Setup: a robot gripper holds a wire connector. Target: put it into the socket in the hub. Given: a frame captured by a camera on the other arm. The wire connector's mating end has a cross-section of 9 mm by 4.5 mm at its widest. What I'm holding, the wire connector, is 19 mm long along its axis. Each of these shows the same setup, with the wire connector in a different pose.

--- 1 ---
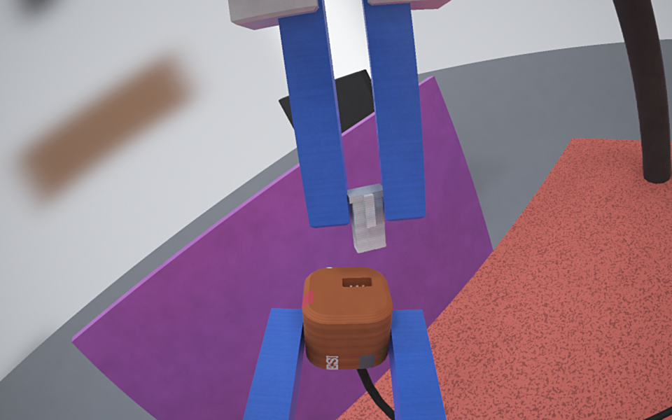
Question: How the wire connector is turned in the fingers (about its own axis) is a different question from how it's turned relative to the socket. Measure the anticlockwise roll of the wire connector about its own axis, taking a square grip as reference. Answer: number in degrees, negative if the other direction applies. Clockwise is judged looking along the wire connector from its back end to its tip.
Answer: 15.8

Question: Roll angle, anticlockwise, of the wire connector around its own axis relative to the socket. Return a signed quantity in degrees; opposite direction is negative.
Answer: 11.7

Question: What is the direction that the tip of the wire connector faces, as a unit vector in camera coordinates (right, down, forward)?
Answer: [0.12, 0.89, 0.44]

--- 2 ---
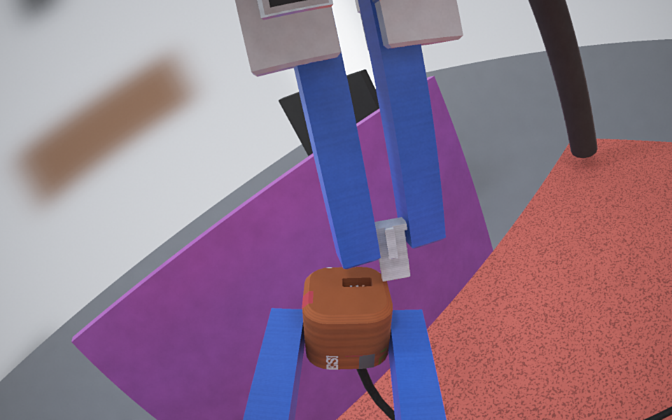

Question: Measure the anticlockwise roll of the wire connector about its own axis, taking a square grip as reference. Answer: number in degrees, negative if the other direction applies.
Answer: -12.8

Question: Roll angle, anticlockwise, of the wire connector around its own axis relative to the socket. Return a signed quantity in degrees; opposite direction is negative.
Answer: -2.0

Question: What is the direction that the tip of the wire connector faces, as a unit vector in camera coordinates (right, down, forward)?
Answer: [0.20, 0.91, 0.37]

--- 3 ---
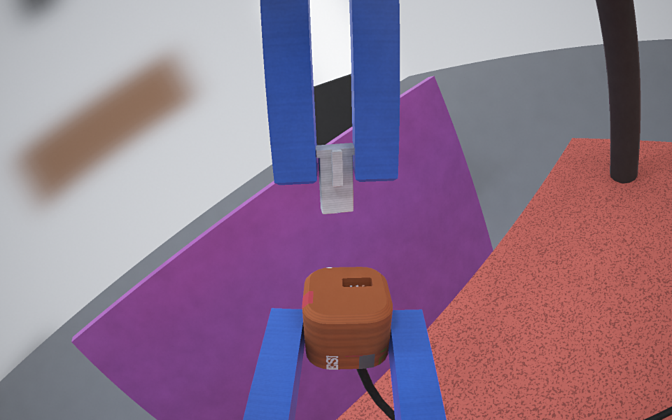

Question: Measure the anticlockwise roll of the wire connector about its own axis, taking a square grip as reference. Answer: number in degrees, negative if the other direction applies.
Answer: 8.1

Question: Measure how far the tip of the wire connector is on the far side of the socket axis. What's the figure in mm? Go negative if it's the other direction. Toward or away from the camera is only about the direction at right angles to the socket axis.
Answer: -0.6

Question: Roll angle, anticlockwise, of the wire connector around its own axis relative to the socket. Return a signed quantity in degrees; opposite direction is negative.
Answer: 8.1

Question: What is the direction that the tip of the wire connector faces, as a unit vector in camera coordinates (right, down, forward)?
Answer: [0.03, 0.90, 0.44]

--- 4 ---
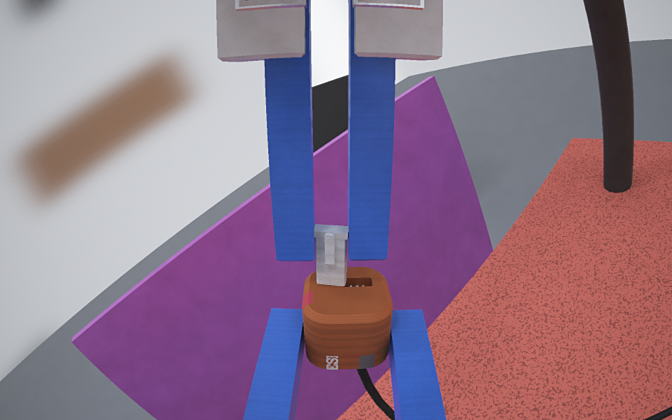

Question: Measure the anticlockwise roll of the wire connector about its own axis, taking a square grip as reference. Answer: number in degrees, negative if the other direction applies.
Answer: -10.3

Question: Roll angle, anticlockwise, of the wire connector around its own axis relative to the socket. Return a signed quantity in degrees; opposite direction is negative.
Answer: -10.3

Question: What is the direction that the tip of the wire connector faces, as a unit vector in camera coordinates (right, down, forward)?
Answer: [0.00, 0.92, 0.38]

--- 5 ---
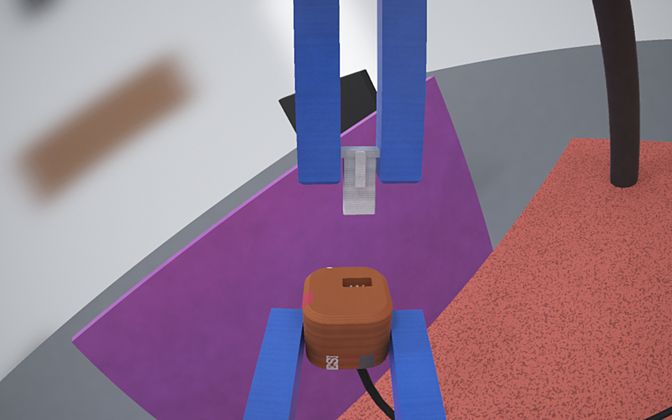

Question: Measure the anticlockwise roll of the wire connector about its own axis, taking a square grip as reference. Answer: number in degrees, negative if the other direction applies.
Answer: 0.0

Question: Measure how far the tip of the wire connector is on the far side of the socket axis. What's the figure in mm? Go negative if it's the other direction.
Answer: 0.0

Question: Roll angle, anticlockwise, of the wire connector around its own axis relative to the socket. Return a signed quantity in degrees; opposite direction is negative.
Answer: 0.0

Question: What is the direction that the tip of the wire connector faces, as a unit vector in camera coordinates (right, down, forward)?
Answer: [0.01, 0.92, 0.38]

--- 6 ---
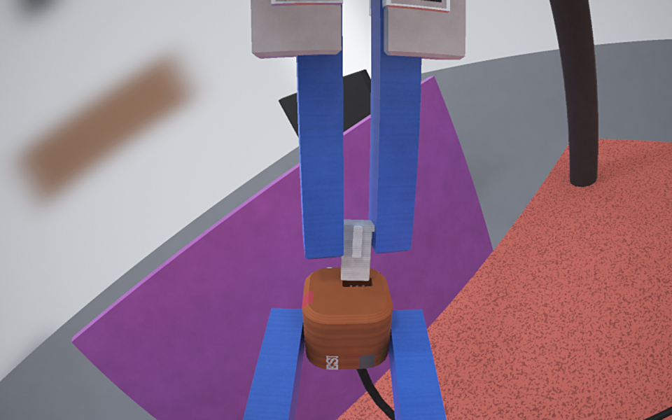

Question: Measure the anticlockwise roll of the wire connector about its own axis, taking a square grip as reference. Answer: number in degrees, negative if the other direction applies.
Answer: -8.4

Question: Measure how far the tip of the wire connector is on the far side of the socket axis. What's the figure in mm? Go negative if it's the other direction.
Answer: 1.1

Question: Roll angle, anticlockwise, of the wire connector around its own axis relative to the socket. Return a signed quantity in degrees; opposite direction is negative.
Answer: -1.5

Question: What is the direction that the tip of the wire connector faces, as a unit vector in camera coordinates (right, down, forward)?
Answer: [-0.03, 0.96, 0.28]

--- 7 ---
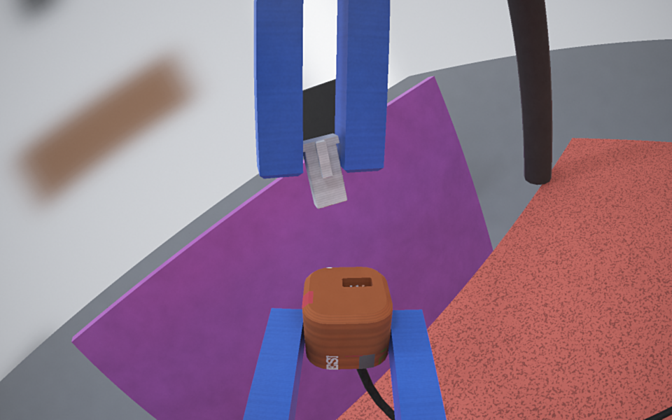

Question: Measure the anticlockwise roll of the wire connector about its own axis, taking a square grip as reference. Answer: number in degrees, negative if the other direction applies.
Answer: -0.3

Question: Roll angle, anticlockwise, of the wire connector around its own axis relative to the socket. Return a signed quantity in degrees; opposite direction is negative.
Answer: 15.0

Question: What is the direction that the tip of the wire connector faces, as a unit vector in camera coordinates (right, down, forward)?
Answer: [0.19, 0.91, 0.38]

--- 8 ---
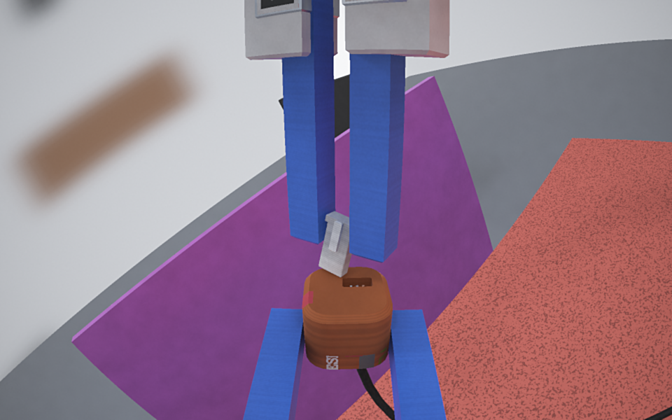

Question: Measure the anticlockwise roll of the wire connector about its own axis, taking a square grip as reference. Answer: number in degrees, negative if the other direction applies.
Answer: 0.5

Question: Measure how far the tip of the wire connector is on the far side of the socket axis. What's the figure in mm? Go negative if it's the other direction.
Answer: 5.8

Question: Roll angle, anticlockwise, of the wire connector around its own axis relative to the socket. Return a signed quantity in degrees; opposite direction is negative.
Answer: -32.8

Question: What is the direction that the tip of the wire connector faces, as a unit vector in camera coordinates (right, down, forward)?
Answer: [-0.20, 0.90, 0.38]
